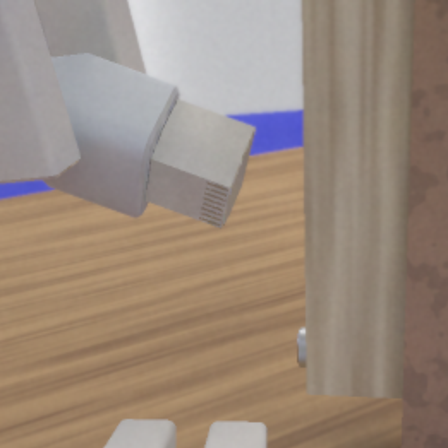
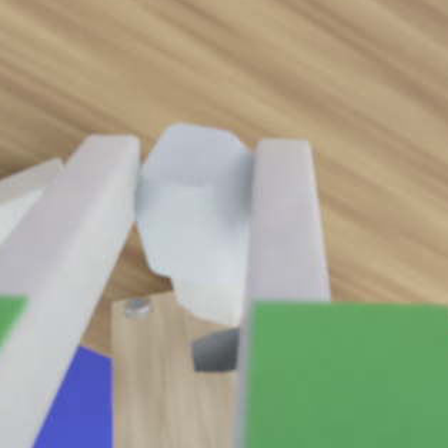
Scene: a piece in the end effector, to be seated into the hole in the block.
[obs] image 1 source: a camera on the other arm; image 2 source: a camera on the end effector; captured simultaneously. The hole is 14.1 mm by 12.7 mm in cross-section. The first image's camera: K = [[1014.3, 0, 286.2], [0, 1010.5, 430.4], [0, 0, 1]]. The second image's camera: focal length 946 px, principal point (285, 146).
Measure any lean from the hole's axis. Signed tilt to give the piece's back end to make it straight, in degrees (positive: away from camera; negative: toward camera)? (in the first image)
+7°
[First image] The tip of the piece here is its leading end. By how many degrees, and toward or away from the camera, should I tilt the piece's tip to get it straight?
7 degrees, toward the camera.
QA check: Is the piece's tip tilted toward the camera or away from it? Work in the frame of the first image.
The tip is tilted 7° away from the camera.
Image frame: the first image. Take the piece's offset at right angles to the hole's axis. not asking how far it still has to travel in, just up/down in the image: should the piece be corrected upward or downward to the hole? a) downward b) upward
a
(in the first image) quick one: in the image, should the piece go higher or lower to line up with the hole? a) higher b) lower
b
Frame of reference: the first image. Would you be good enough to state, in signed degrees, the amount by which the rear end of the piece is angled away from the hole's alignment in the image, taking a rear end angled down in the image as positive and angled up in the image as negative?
-19°
